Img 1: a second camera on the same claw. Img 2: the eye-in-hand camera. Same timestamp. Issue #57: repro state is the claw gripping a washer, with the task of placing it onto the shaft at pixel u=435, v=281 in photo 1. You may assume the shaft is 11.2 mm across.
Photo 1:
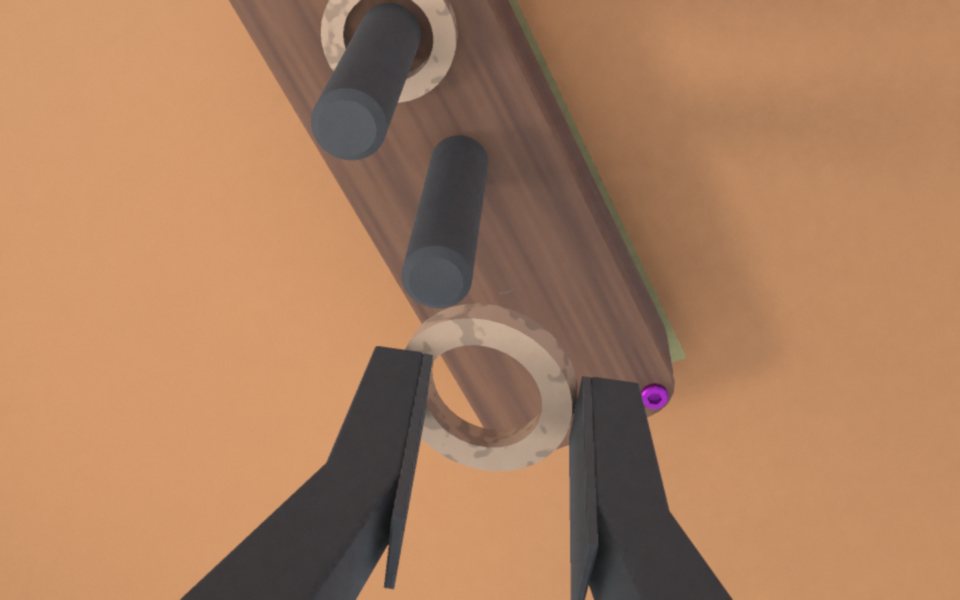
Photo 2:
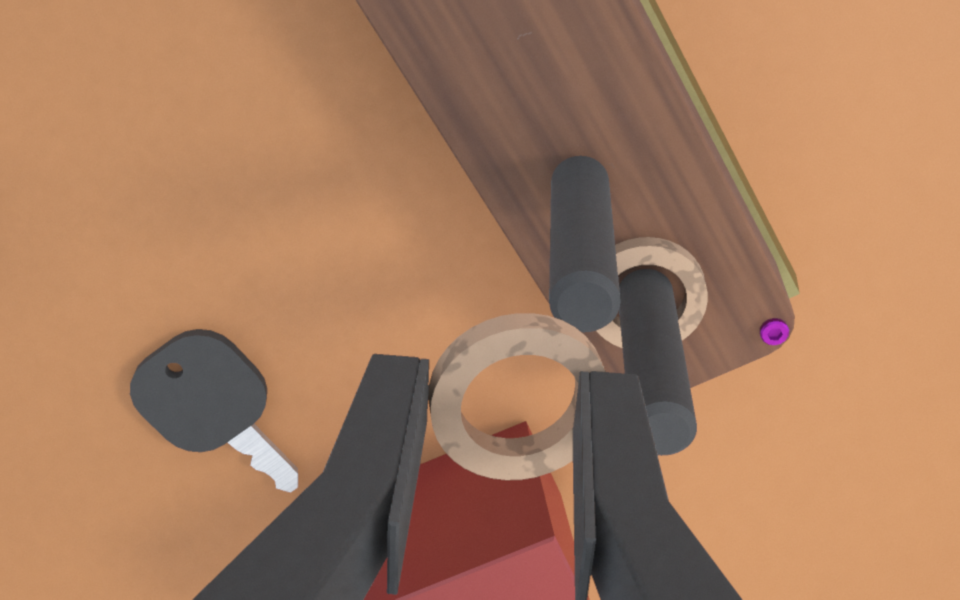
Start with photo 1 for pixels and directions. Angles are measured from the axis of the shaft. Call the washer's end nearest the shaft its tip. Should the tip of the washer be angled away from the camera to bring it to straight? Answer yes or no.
yes

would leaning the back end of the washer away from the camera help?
no

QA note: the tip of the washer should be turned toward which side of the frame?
Left

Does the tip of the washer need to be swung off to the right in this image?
No.

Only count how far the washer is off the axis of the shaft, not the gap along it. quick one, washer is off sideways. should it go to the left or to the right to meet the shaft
to the left
